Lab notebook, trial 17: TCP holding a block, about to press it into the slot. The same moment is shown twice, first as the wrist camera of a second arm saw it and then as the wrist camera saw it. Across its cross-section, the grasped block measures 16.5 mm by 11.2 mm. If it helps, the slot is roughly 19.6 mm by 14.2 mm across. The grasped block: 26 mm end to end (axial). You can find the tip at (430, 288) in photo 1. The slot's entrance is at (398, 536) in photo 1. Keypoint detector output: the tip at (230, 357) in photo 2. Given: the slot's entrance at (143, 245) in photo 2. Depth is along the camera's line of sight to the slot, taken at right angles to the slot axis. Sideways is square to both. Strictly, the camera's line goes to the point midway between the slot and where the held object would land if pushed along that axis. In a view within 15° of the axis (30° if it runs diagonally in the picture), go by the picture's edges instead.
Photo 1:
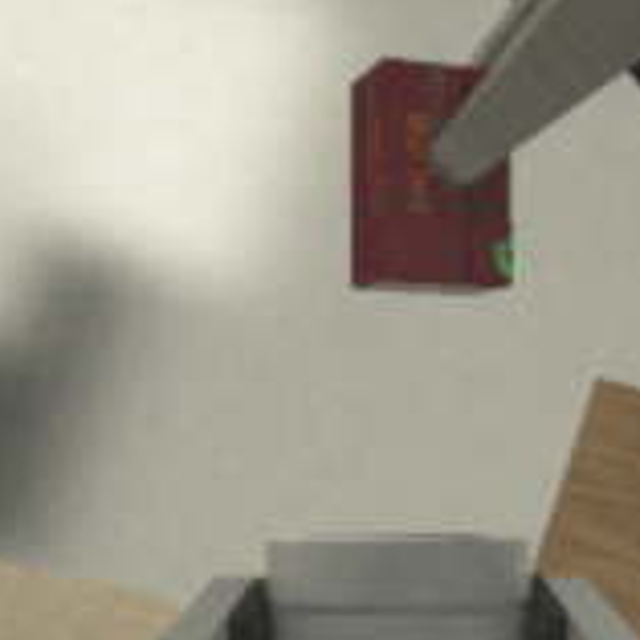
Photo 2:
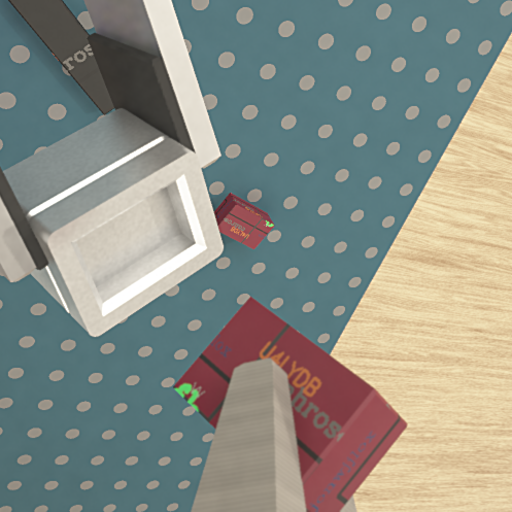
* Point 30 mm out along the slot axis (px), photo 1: (397, 279)
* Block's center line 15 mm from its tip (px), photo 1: (430, 165)
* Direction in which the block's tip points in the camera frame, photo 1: [-0.01, 1.00, 0.03]
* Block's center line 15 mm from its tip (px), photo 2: (294, 411)
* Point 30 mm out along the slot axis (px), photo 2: (251, 333)
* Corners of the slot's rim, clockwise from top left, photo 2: (79, 244), (180, 183), (199, 246), (106, 307)
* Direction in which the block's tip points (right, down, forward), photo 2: [-0.61, -0.38, 0.69]
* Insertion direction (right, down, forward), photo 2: [-0.63, -0.41, 0.65]
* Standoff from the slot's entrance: 29.3 mm
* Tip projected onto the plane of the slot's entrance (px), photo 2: (127, 268)
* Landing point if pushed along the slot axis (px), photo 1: (432, 535)
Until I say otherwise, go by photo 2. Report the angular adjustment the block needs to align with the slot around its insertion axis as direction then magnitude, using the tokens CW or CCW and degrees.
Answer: CW 21
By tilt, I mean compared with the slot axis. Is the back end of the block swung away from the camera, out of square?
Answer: No
